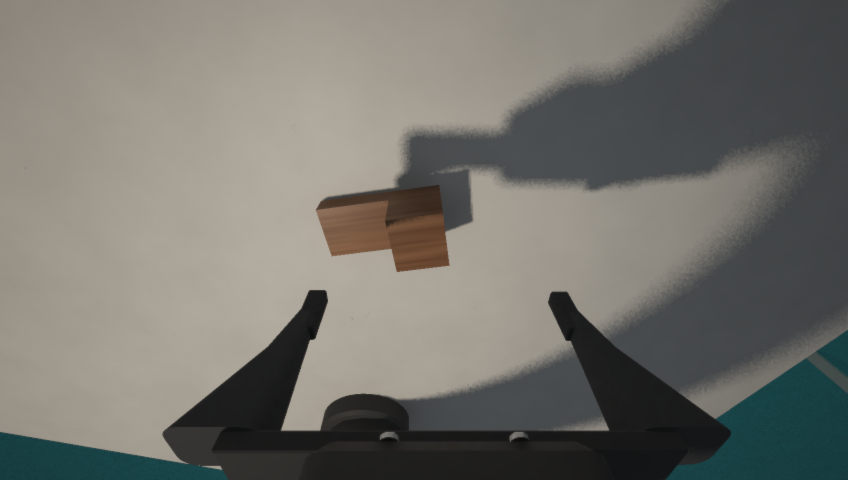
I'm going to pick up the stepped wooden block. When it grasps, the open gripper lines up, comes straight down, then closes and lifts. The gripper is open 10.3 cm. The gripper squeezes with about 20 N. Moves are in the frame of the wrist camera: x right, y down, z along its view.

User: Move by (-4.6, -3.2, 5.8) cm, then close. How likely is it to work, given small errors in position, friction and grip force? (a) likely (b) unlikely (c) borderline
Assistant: c

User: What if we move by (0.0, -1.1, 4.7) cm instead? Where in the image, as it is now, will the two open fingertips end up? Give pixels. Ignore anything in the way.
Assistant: (349, 264) and (520, 266)

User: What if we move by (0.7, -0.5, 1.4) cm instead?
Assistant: (349, 280) and (552, 282)

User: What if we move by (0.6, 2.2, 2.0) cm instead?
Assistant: (350, 331) and (546, 332)

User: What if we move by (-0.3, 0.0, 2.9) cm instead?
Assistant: (337, 286) and (524, 288)
